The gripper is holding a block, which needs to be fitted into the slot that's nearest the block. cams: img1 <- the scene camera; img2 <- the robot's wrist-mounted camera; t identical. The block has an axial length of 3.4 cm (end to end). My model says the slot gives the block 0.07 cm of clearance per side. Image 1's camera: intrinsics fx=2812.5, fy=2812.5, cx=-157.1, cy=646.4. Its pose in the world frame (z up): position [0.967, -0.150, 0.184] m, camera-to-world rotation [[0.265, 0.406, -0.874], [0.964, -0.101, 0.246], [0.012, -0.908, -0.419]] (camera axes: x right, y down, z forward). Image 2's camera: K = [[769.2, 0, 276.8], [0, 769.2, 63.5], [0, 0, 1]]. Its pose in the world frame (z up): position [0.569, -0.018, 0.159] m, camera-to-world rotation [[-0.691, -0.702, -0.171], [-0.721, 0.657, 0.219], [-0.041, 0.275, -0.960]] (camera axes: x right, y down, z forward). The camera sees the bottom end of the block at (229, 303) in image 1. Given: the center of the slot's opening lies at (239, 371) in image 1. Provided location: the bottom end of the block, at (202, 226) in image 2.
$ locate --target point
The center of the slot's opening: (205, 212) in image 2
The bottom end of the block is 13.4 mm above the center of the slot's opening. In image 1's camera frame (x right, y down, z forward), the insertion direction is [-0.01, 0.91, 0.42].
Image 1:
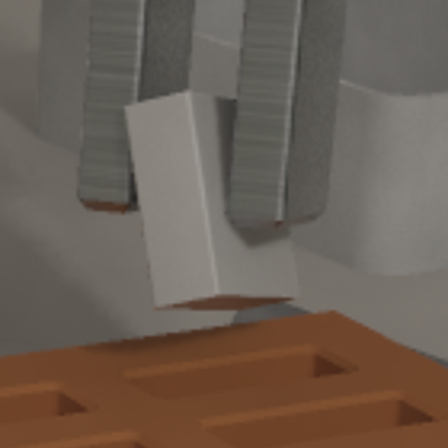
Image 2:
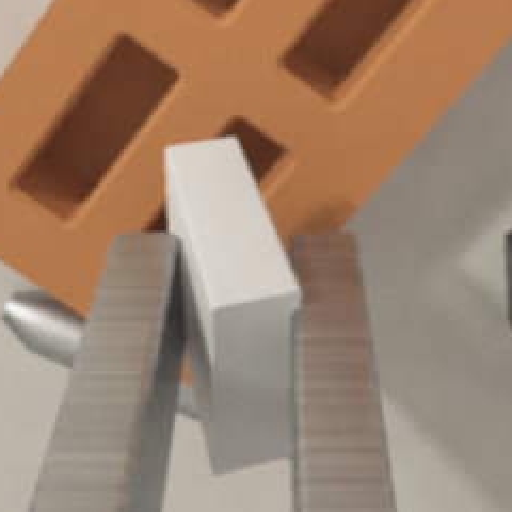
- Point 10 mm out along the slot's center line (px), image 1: (243, 317)
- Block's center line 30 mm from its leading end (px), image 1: (203, 132)
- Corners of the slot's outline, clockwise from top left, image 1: (121, 373), (313, 345), (356, 368), (161, 397)
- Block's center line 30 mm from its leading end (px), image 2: (246, 364)
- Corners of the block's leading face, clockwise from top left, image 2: (164, 146), (237, 135), (235, 293), (172, 306)
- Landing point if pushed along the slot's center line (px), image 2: (211, 193)
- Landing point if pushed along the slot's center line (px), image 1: (223, 376)

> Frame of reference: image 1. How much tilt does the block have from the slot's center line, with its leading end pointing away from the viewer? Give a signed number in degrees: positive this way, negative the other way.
-22

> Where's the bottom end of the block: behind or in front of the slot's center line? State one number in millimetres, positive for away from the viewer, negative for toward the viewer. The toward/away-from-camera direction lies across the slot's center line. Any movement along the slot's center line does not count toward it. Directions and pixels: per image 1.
-3

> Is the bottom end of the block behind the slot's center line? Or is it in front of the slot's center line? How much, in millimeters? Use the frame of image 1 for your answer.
In front, 3 mm

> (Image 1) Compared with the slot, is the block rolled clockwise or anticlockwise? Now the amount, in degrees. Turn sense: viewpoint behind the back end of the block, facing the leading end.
Anticlockwise, 37 deg

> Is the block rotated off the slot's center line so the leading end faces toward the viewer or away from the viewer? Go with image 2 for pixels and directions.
Toward
